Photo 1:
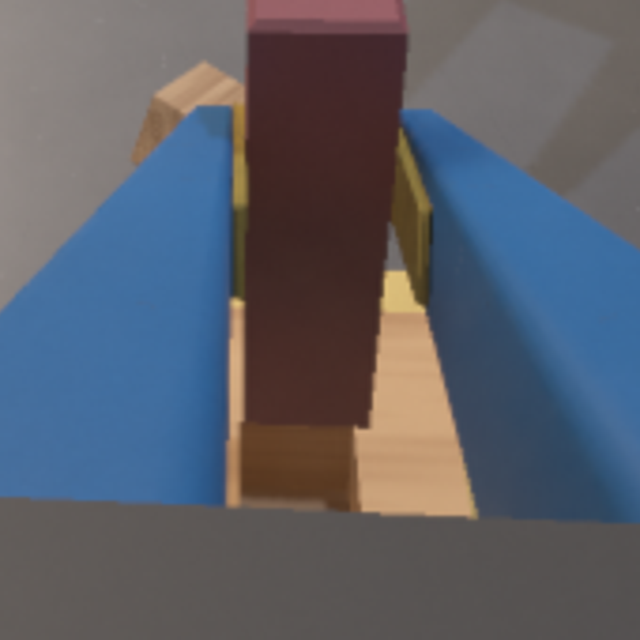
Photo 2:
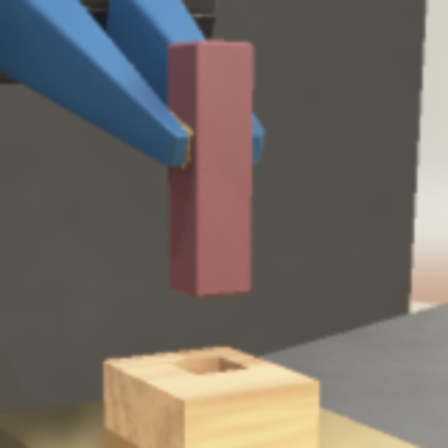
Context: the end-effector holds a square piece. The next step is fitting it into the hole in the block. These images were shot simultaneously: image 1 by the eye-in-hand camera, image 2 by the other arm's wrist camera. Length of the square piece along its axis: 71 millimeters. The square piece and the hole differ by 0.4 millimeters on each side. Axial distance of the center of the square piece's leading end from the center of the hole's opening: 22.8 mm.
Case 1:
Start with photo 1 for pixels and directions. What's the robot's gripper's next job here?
It's lined up and straight, so guide it straight in.
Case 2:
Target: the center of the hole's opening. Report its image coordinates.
(298, 474)
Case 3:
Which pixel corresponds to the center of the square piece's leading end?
(303, 377)
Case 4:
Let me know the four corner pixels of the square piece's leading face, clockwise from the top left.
(249, 332), (353, 336), (361, 426), (249, 422)
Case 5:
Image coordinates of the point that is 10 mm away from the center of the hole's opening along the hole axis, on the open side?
(300, 434)
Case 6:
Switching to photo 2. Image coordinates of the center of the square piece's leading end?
(209, 291)
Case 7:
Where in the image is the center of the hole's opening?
(208, 365)
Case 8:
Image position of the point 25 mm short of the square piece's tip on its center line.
(209, 207)
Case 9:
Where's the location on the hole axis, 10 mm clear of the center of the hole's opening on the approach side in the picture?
(208, 333)
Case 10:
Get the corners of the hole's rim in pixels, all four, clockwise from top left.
(167, 363), (219, 356), (250, 368), (196, 375)
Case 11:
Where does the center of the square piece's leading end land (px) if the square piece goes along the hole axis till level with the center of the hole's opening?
(209, 365)
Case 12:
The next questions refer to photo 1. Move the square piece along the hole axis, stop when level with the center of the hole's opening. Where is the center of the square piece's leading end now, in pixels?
(298, 473)
